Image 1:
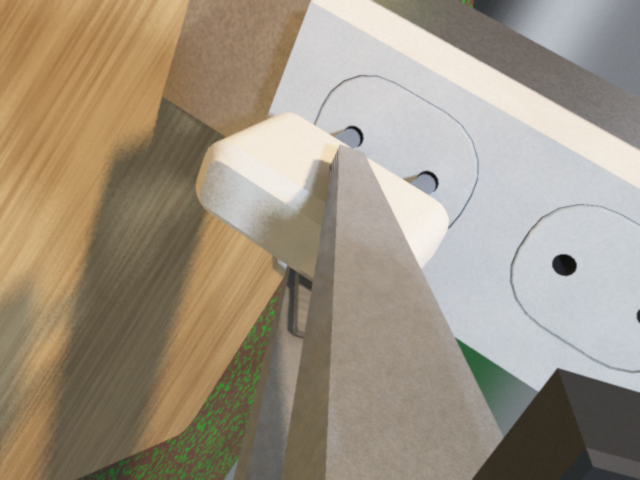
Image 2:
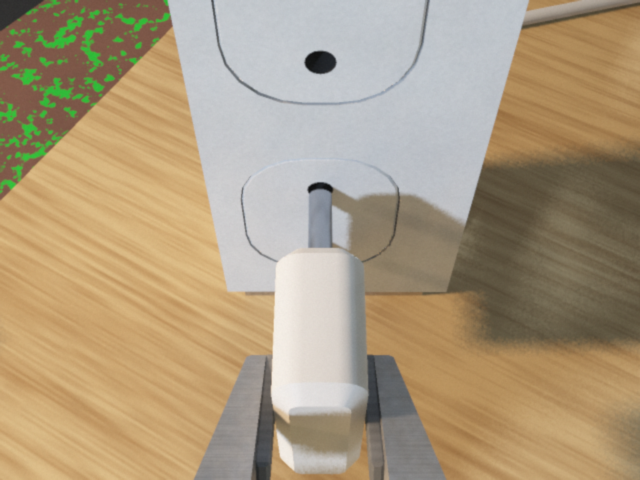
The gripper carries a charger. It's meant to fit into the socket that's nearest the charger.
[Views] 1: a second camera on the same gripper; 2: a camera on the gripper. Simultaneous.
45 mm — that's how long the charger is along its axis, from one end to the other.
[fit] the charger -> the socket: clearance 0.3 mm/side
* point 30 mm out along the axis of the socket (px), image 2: [320, 358]
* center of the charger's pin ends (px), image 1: [388, 160]
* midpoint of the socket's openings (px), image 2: [320, 218]

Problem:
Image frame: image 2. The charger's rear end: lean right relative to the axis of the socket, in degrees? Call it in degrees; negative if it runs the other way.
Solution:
0

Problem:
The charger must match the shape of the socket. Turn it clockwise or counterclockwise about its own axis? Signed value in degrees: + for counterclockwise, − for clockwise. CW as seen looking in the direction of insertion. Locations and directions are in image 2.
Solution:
0
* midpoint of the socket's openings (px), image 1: [389, 159]
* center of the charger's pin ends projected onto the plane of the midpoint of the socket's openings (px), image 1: [390, 159]
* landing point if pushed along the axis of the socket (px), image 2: [320, 218]
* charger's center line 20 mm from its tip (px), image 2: [320, 312]
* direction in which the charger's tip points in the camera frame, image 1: [0.45, -0.35, 0.82]

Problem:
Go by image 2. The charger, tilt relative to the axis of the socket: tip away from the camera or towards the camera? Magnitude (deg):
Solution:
0°
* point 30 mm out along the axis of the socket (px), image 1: [328, 203]
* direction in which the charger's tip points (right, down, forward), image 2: [0.00, -0.84, 0.54]
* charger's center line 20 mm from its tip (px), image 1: [349, 188]
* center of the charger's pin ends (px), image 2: [320, 222]
